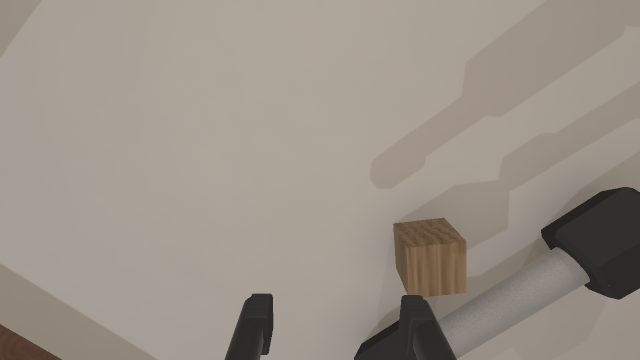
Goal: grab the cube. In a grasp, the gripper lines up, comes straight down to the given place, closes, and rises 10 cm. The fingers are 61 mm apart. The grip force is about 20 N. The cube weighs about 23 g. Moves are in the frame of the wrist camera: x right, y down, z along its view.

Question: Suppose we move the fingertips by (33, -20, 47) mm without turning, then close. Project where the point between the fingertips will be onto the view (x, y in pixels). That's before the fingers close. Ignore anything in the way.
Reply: (384, 249)

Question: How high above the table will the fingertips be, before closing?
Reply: 13 mm

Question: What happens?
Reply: A finger hits the cube on the way in.
